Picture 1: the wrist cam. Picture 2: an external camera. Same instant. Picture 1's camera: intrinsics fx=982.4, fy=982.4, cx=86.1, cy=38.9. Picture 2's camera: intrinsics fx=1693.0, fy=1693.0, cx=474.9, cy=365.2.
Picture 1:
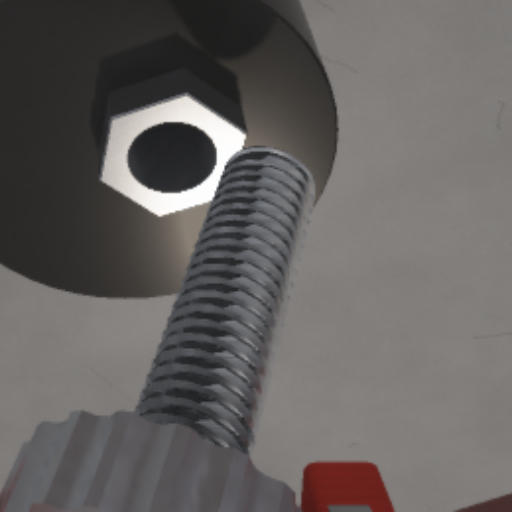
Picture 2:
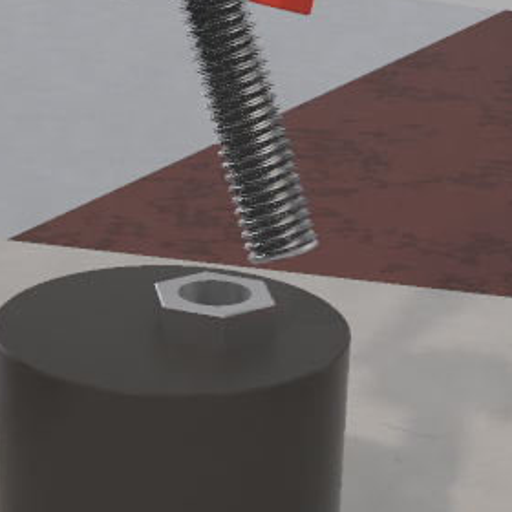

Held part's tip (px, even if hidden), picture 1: [269, 179]
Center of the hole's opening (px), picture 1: [172, 158]
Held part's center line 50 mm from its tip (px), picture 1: [190, 439]
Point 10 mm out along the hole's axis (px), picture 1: [176, 194]
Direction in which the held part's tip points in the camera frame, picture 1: [0.34, -0.56, 0.76]
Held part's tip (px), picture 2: [284, 253]
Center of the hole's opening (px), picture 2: [214, 292]
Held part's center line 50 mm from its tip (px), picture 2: [219, 24]
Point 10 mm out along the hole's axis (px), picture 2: [216, 249]
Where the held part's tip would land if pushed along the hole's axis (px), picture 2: [281, 305]
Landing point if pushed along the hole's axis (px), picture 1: [259, 136]
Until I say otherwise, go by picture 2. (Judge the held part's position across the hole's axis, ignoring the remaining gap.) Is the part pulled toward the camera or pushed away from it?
pulled
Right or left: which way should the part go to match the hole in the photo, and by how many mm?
Left, 14.6 mm
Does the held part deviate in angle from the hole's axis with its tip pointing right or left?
Right
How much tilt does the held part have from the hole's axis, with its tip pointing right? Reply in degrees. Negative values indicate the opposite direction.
+17.9
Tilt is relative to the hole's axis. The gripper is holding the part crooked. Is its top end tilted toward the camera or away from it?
away
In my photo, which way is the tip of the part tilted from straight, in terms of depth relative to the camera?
Toward the camera
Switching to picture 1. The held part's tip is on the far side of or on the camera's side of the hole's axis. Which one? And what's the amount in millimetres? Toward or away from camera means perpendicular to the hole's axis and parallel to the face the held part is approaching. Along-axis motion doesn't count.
Camera's side, 1.9 mm
